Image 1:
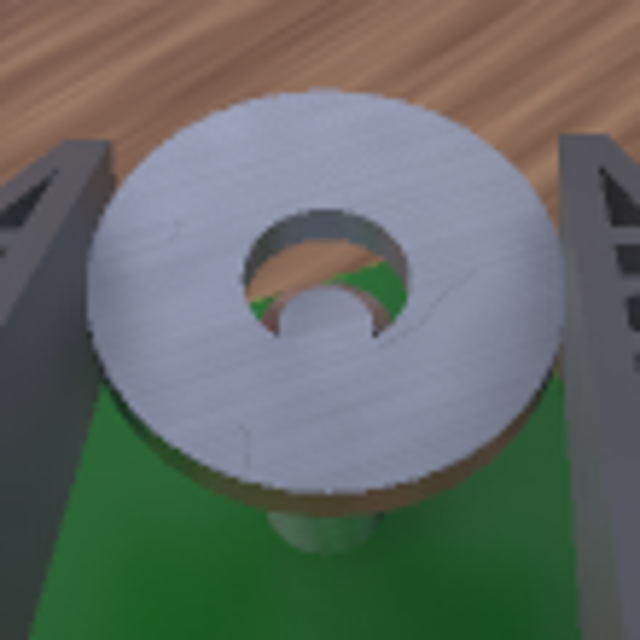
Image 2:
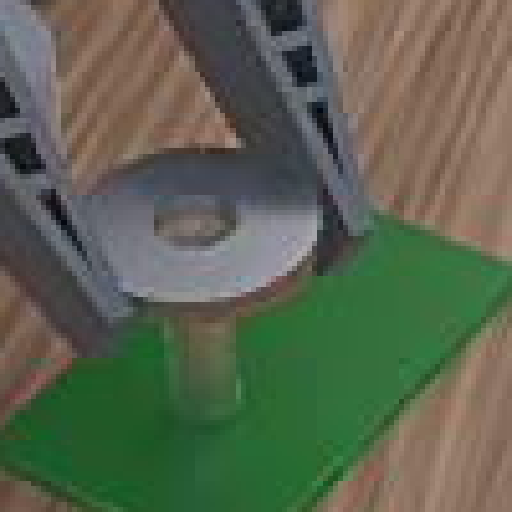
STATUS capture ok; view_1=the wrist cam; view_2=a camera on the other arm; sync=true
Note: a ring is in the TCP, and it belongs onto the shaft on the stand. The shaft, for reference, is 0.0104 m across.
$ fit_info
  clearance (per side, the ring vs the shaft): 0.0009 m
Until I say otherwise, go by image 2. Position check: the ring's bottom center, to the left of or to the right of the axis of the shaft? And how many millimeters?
0.4 mm right

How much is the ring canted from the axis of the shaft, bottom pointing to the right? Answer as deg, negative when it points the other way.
0
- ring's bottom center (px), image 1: [326, 307]
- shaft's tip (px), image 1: [326, 326]
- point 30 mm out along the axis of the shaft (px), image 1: [328, 66]
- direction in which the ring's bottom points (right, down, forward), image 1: [-0.05, 0.65, 0.76]
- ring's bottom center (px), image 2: [196, 243]
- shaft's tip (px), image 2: [194, 248]
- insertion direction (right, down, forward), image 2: [0.07, 0.75, 0.66]
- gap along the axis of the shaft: 1.4 mm
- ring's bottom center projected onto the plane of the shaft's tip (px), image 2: [197, 251]
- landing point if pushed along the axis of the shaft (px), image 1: [326, 318]

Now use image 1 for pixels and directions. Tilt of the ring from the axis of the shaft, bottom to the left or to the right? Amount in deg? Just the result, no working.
0 deg

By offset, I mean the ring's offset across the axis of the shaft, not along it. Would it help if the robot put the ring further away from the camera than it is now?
No
